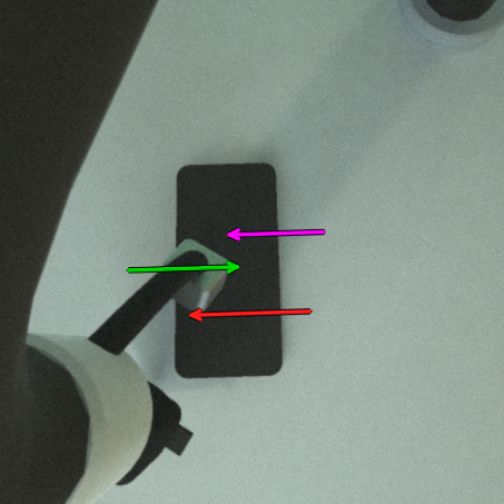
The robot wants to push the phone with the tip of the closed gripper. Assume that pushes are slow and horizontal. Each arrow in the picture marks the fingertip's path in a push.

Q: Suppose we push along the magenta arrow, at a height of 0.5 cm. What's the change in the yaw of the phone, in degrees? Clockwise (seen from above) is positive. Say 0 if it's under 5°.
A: -23
